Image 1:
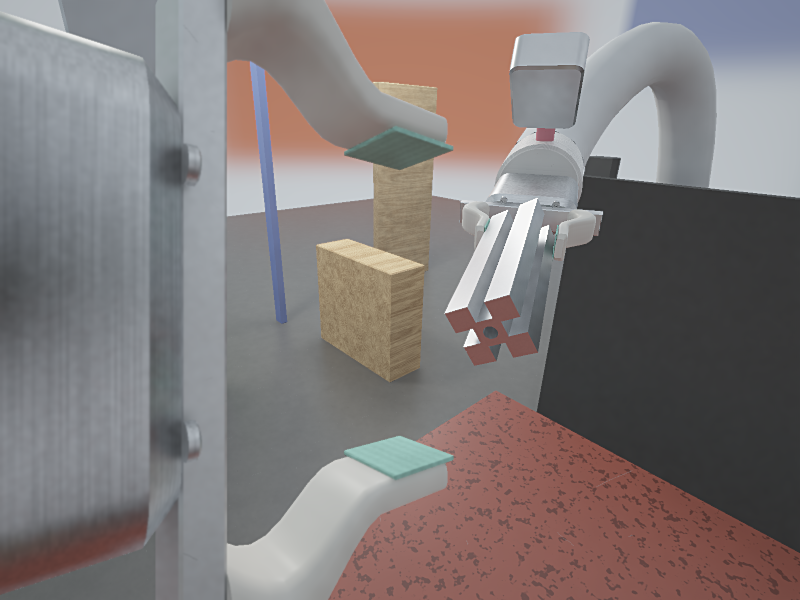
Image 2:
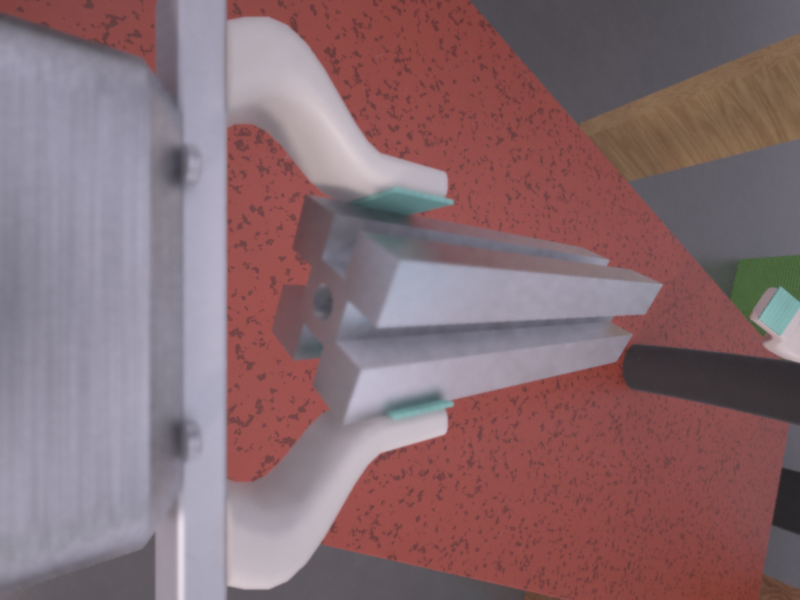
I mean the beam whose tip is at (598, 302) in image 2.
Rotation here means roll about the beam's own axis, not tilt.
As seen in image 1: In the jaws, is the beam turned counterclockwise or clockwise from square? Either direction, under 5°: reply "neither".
Counterclockwise
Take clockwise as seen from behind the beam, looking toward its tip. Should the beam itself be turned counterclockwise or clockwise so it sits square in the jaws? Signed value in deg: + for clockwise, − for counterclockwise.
-28.6
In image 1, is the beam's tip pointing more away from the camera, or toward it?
Toward
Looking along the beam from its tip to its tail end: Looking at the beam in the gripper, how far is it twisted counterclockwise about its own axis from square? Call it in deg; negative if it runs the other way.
28.6
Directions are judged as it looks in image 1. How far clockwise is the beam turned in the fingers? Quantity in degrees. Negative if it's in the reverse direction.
-28.6
